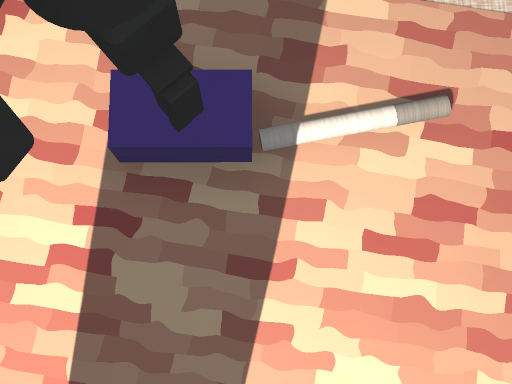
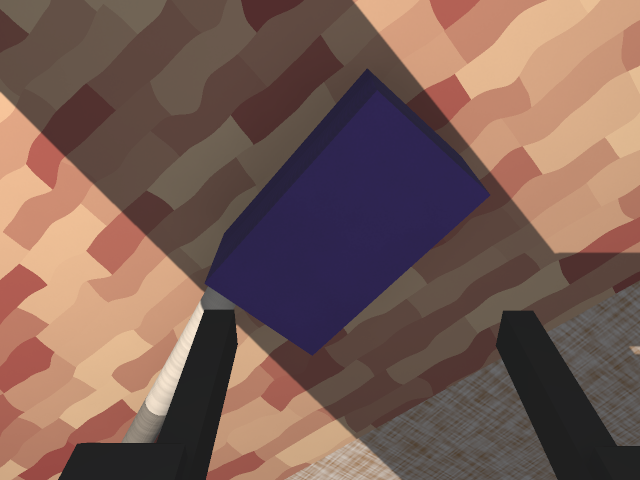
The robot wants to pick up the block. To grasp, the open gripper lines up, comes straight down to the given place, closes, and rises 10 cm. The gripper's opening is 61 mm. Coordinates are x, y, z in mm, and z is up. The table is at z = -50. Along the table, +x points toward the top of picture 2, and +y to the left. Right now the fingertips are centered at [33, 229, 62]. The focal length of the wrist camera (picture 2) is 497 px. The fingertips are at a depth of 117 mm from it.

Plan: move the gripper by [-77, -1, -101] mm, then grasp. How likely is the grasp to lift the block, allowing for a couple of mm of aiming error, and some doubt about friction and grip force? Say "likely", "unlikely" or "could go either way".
unlikely

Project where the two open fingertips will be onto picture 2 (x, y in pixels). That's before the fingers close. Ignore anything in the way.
[283, 321] and [408, 322]

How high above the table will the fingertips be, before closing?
11 mm

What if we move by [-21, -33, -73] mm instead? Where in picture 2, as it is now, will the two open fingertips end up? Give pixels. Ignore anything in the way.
[356, 250] and [515, 250]

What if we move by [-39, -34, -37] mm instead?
[363, 350] and [544, 351]

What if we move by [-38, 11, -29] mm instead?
[227, 360] and [417, 361]

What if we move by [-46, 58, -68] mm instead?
[126, 309] and [279, 310]

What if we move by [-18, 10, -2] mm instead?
[206, 374] and [444, 375]

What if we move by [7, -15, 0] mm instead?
[299, 297] and [568, 298]

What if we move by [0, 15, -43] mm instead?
[209, 237] and [404, 238]

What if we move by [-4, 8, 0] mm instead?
[206, 335] and [462, 336]
